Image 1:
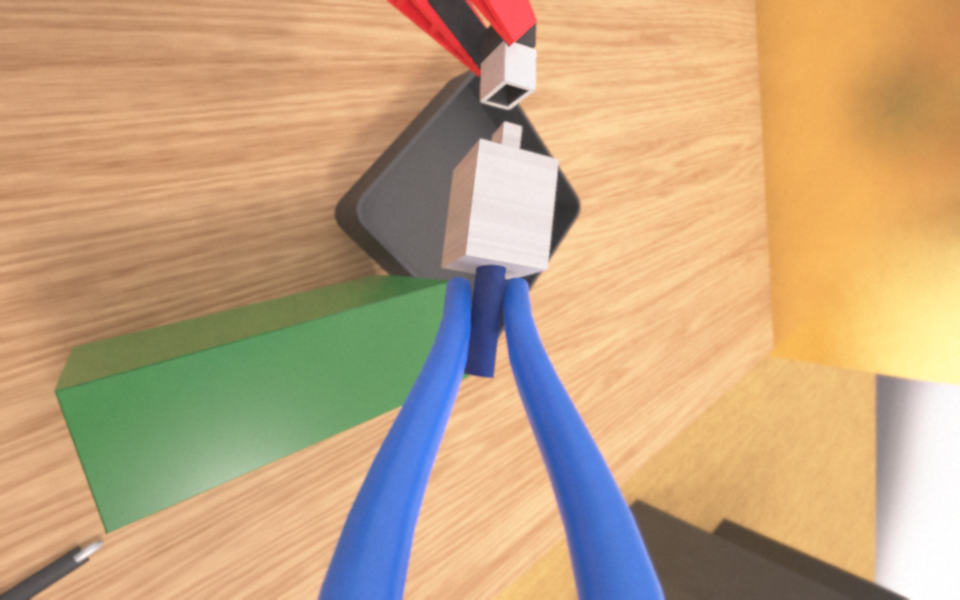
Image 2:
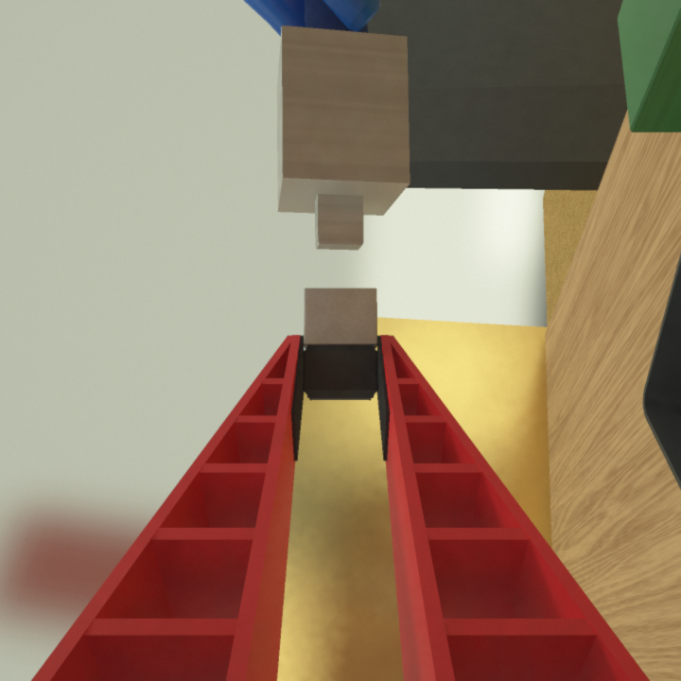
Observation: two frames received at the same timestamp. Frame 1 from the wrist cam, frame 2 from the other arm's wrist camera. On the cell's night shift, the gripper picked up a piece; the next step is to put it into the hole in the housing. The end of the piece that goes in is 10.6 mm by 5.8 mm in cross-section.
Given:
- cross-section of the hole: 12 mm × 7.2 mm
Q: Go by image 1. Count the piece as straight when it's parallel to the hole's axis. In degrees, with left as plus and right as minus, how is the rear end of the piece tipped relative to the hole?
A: +5.1°

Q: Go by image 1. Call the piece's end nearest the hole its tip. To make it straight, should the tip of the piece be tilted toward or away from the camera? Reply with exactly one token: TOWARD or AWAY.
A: TOWARD

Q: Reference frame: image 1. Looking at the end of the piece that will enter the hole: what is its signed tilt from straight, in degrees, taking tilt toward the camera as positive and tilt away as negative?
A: -3.7°

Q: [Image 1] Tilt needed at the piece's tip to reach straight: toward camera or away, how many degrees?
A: Toward, 3.7°

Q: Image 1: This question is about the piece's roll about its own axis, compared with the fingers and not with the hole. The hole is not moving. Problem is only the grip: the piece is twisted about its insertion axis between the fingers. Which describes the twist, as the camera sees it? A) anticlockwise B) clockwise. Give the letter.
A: B

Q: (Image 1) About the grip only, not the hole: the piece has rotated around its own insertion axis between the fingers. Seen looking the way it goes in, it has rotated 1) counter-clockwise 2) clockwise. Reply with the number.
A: 2

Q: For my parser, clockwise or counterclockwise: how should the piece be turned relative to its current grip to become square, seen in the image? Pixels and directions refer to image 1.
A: counterclockwise

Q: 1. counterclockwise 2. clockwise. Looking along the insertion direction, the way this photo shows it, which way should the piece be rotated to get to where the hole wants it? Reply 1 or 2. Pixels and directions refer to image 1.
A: 2
